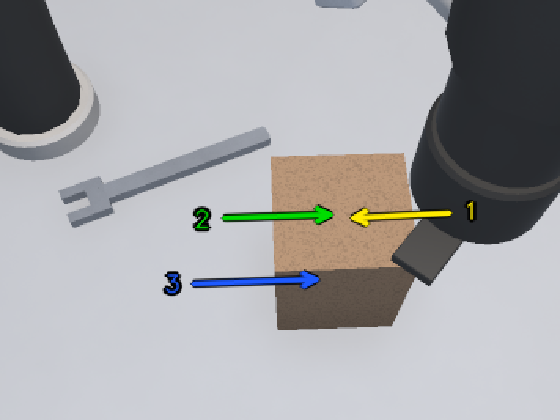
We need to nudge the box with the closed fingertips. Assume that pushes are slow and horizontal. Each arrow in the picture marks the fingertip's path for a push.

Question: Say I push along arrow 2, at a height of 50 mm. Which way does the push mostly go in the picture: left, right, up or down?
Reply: right

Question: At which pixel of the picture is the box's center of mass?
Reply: (336, 248)

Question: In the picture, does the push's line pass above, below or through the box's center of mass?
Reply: Above it

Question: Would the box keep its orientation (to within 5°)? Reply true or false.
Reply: false
